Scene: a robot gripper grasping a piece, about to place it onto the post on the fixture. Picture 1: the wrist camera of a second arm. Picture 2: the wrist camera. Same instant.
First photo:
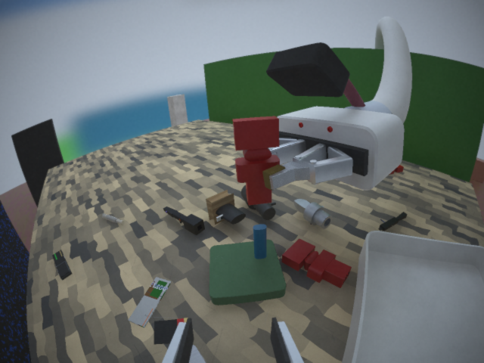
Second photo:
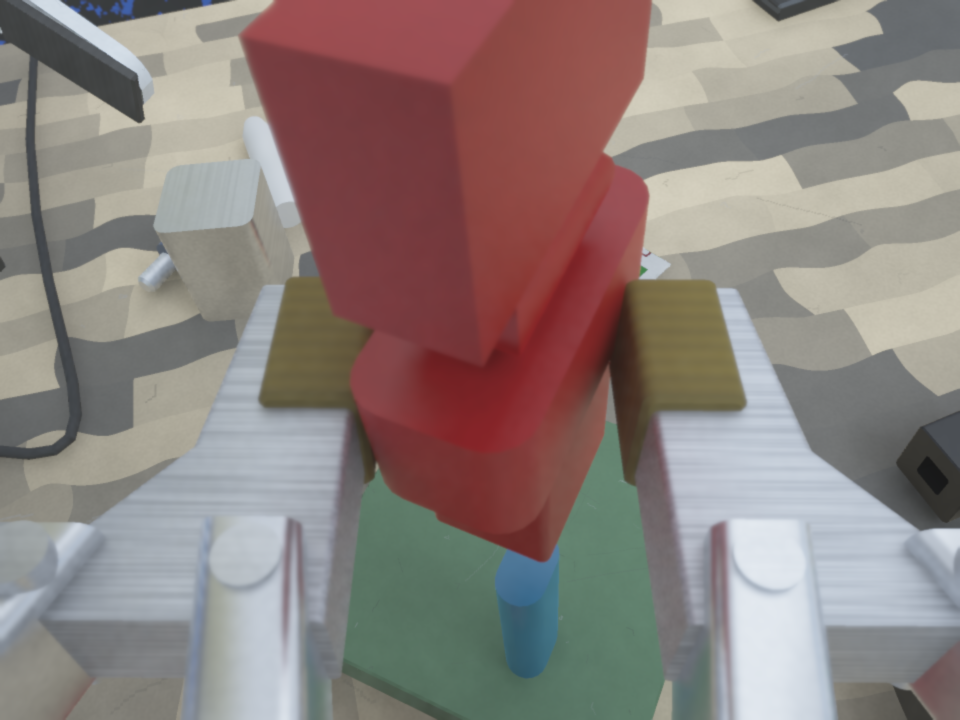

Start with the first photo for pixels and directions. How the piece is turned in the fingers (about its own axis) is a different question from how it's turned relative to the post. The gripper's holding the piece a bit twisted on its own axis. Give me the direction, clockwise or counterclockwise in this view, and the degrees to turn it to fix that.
Counterclockwise, 25°
